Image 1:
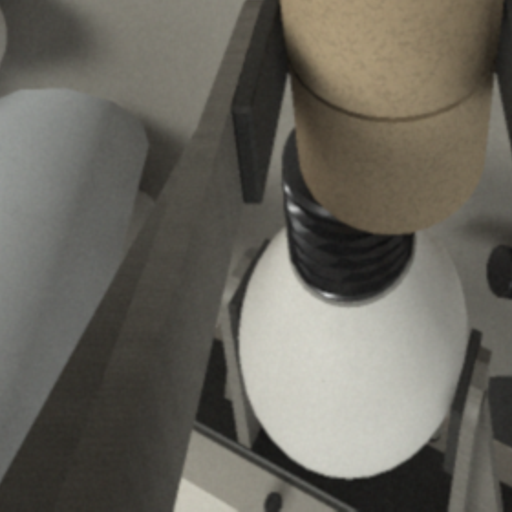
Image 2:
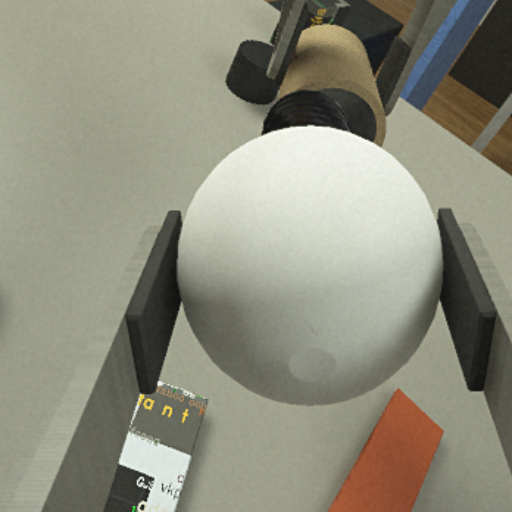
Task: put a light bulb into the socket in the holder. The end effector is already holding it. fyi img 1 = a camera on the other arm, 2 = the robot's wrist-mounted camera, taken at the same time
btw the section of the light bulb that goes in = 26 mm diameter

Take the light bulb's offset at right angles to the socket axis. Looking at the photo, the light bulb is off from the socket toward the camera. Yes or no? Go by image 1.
No
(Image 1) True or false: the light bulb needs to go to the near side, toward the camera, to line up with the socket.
True
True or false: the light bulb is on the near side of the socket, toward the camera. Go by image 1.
False
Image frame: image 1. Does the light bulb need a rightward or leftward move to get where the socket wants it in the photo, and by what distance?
Rightward, 7.7 mm
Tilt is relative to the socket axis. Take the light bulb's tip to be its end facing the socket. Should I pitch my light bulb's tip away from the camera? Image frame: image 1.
No.
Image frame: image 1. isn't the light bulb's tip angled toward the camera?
no
